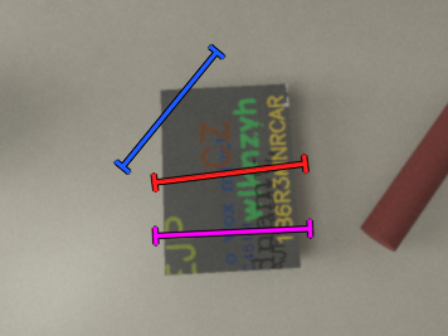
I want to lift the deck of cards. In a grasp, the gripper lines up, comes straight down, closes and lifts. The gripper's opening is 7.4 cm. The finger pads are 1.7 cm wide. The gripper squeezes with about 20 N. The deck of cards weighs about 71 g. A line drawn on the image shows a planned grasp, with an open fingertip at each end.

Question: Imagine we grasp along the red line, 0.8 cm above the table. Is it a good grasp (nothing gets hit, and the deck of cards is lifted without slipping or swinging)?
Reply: Yes
